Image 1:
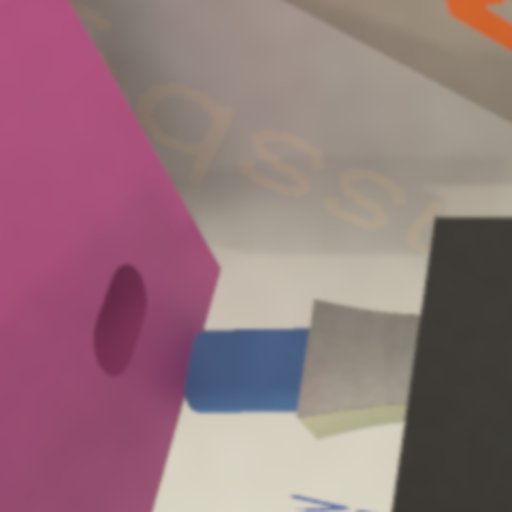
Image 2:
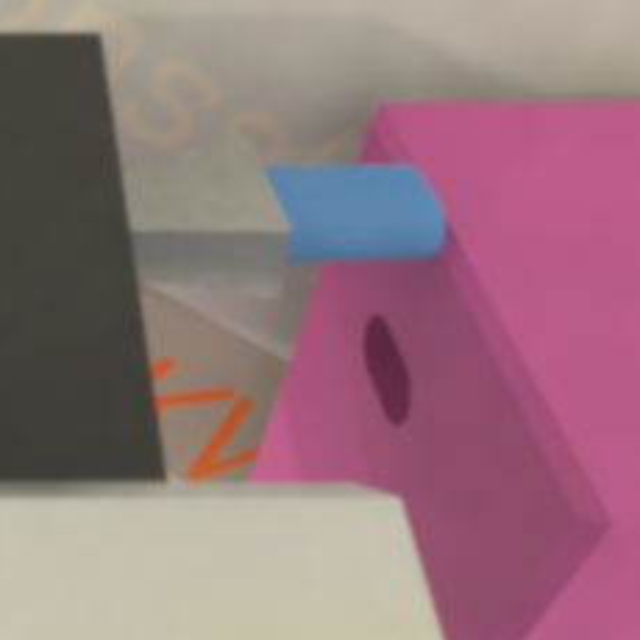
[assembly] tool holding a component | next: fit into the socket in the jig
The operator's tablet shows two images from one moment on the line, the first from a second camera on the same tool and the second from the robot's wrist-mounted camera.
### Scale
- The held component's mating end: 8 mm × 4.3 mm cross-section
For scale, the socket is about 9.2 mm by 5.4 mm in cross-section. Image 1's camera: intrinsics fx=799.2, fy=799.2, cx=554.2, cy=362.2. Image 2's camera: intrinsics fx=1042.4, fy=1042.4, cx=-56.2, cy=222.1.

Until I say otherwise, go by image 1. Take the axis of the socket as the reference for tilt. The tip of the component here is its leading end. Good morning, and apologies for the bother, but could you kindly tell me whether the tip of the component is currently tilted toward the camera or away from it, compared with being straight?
Away
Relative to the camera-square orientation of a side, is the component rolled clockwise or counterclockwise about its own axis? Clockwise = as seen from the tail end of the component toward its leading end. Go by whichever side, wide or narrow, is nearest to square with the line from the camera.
Clockwise
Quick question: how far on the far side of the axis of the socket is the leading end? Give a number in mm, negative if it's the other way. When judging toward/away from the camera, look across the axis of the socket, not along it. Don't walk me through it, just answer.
13
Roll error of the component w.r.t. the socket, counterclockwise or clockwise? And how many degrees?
Counterclockwise, 6.7°
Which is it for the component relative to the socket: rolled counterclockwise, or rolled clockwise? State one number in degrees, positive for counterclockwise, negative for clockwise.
6.7
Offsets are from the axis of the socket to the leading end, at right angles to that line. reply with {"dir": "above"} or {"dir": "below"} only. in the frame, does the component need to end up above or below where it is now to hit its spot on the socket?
{"dir": "above"}
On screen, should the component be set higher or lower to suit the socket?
higher
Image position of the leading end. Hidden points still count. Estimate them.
(199, 371)
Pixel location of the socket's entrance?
(121, 319)
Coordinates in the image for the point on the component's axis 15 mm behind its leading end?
(361, 368)
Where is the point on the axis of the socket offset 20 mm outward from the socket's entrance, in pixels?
(386, 320)
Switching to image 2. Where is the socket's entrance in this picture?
(385, 368)
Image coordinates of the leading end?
(420, 209)
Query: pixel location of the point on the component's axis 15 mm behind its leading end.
(199, 216)
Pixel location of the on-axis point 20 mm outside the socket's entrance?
(116, 369)
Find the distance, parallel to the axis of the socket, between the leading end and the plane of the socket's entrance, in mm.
0 mm
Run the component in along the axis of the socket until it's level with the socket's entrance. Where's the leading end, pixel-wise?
(424, 209)
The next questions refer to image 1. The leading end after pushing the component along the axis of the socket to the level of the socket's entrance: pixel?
(196, 371)
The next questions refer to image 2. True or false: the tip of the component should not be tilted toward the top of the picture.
True
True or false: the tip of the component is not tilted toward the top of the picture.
False
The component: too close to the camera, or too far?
Too close
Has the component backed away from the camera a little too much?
No
